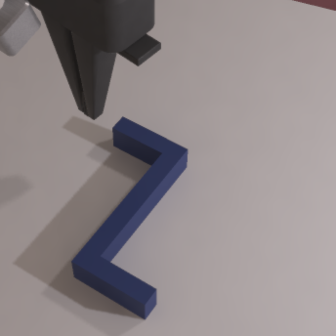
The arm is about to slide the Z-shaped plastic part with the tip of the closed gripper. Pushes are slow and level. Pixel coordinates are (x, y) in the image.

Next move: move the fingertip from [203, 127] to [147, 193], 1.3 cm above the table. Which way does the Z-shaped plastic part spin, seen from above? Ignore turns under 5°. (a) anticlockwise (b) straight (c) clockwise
b
